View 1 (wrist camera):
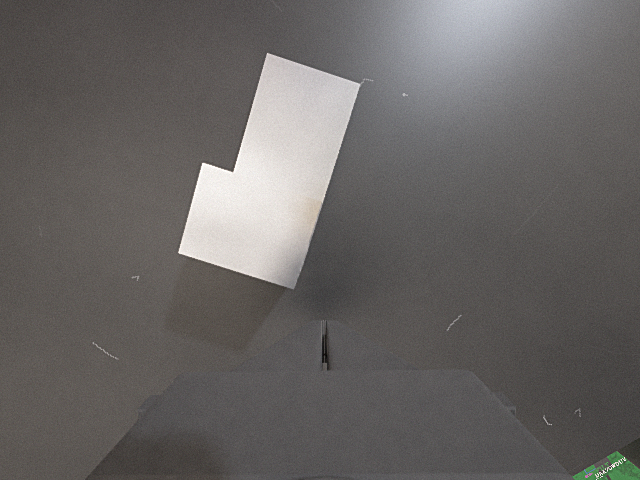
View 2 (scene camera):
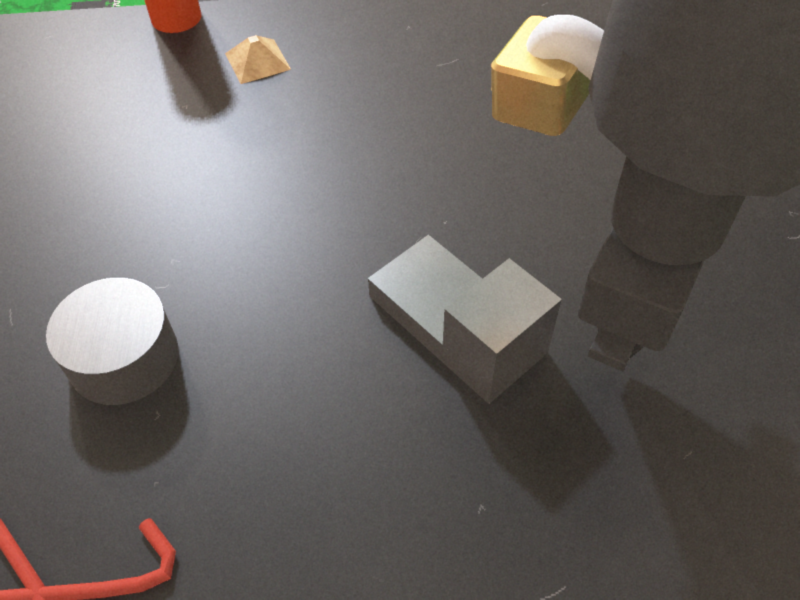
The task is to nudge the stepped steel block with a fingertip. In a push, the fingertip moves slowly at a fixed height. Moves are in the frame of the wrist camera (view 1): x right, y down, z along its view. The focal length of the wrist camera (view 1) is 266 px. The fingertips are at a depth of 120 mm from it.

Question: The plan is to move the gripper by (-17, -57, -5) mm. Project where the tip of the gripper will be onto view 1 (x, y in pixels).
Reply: (285, 205)

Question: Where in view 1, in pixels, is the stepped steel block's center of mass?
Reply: (276, 190)

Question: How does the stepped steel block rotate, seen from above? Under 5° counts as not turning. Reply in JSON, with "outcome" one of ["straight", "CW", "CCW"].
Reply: {"outcome": "straight"}

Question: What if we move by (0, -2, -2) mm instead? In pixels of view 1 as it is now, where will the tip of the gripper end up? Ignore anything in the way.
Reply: (324, 328)
